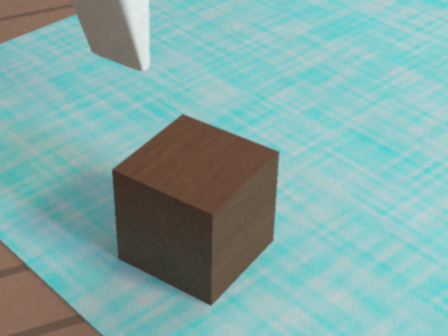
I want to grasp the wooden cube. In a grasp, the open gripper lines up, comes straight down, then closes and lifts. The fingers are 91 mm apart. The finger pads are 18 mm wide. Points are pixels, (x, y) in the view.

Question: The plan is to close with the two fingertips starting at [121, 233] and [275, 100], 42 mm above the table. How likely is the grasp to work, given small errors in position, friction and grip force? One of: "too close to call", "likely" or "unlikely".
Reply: too close to call
